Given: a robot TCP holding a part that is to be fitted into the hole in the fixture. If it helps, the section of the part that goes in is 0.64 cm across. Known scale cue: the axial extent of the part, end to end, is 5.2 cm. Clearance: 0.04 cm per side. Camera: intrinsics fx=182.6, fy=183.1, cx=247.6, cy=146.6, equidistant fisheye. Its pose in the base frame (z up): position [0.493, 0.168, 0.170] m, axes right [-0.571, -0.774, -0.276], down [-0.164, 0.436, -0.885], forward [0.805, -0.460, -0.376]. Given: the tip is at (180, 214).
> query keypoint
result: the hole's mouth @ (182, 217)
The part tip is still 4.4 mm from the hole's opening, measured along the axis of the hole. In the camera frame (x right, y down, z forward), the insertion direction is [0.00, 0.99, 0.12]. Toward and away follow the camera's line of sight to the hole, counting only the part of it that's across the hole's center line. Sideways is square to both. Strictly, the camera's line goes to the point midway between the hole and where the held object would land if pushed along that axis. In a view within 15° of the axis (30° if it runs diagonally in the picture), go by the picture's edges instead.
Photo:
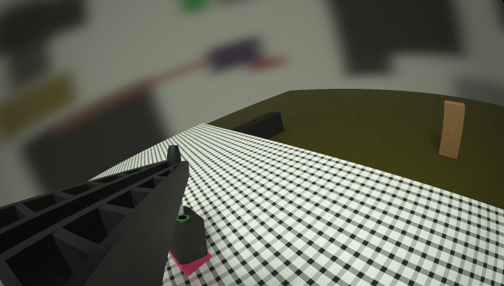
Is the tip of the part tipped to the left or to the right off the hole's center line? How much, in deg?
0°
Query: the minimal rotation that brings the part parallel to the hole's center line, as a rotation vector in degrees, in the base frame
[0, -1, 0]
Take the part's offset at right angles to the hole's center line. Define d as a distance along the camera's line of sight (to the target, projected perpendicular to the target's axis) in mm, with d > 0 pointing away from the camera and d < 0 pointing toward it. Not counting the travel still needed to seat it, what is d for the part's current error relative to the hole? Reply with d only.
-2.7
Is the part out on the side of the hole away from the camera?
No
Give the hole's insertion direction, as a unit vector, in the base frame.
[-0.07, 0.38, -0.92]
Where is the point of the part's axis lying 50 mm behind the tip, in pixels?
(173, 148)
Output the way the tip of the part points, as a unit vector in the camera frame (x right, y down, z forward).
[0.01, 0.99, 0.11]
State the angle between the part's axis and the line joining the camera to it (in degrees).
64°
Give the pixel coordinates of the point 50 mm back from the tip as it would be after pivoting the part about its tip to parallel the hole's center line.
(173, 148)
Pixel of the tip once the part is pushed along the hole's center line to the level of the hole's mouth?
(180, 219)
